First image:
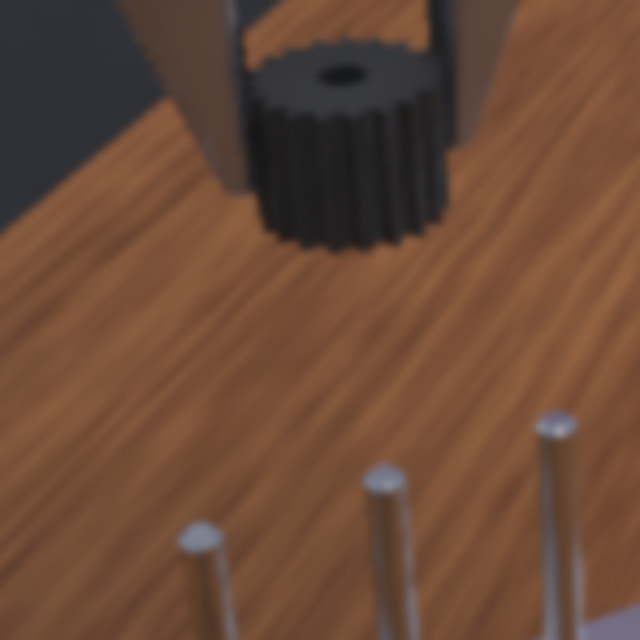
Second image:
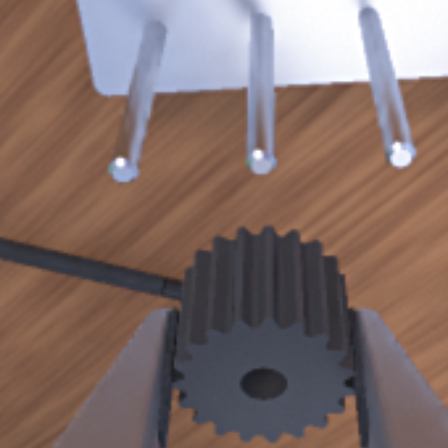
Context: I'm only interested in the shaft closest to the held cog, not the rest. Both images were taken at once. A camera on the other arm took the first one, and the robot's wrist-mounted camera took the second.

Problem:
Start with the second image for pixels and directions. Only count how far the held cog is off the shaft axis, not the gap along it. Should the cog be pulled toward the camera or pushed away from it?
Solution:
pushed
